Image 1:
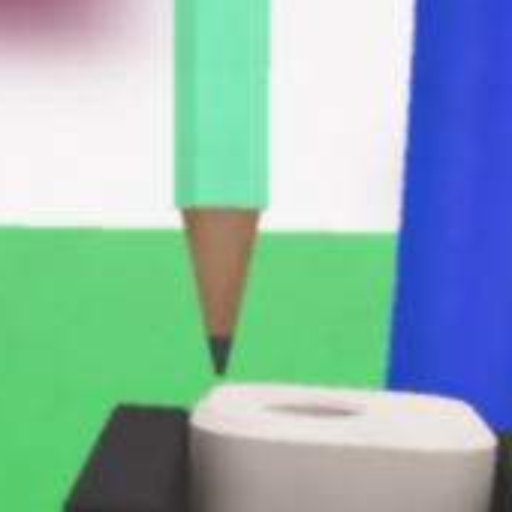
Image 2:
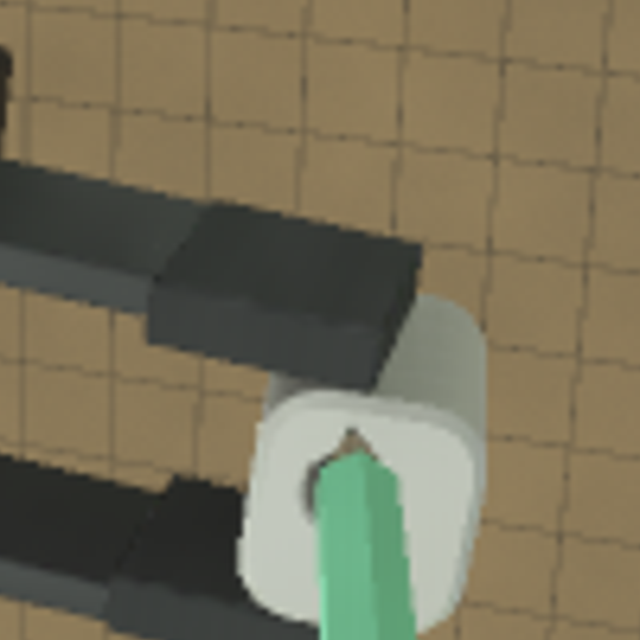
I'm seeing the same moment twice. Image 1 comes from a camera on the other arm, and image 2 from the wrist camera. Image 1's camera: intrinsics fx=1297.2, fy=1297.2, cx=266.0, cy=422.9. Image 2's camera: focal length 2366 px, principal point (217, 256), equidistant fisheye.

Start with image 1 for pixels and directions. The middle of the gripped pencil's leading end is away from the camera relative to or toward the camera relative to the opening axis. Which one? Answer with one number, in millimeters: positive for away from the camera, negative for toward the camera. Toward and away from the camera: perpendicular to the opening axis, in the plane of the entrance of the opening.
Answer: -0.7
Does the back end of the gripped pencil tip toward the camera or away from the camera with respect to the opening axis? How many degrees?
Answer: 4° away
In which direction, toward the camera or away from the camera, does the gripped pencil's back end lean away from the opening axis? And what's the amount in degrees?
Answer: 4° away
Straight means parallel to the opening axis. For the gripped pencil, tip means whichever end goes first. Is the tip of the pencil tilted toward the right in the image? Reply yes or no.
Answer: yes
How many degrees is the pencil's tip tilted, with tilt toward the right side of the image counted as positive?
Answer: 3°
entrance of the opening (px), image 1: (310, 406)
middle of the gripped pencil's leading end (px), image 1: (220, 376)
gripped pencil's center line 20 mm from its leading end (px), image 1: (221, 145)
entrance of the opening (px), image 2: (348, 493)
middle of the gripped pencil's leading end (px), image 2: (351, 430)
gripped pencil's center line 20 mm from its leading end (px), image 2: (358, 516)
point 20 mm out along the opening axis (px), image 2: (338, 591)
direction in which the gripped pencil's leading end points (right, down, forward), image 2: [0.02, -0.32, 0.95]
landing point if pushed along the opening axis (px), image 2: (352, 420)
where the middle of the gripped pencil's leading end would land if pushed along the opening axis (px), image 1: (218, 401)
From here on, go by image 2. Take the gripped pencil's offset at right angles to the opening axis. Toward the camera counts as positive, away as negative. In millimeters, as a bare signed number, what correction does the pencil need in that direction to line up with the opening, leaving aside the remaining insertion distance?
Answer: -8.2
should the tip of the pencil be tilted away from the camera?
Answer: no
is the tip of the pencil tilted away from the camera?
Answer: yes
